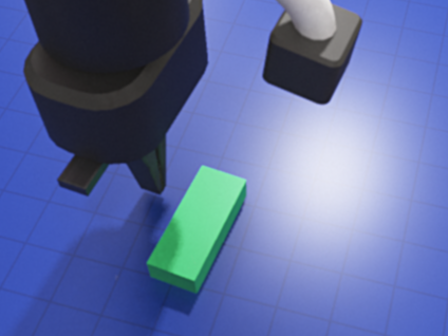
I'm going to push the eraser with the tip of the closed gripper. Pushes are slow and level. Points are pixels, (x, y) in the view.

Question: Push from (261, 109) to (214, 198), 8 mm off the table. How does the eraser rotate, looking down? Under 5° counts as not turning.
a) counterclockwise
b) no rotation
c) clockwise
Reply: b
